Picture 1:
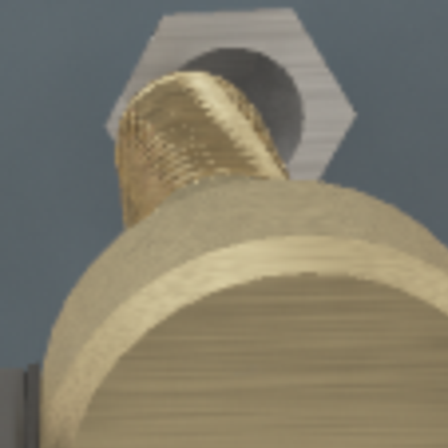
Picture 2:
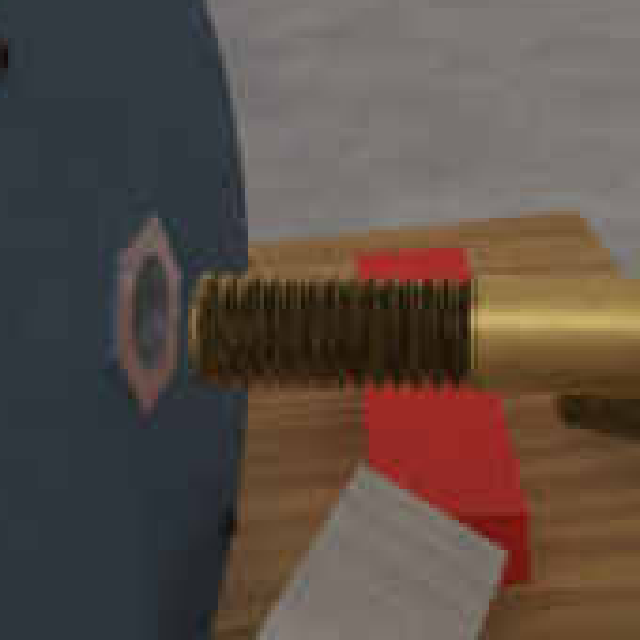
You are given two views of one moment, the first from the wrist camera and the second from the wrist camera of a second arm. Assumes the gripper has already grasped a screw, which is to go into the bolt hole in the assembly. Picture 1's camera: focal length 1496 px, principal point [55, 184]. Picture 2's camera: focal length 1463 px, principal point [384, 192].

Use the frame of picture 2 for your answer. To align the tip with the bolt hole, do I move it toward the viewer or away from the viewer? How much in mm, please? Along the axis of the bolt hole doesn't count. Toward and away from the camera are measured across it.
6.1 mm away
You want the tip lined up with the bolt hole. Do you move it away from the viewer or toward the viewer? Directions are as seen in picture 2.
Away
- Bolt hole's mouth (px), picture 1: [230, 120]
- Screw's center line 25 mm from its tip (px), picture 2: [348, 331]
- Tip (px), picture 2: [202, 329]
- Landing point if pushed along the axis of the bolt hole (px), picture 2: [139, 328]
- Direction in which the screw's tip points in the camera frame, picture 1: [0.00, -0.29, 0.96]
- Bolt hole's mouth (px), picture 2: [151, 312]
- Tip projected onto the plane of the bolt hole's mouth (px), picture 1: [182, 121]
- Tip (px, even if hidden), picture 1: [188, 142]
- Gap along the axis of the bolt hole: 11.3 mm
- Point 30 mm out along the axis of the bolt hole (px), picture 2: [318, 314]
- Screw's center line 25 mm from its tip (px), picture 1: [206, 199]
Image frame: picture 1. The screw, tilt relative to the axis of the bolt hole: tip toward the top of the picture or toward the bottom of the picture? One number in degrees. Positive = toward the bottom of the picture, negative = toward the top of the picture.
-1
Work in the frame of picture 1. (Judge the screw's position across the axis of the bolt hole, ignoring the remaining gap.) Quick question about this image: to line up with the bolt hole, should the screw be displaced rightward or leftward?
It should be displaced rightward.
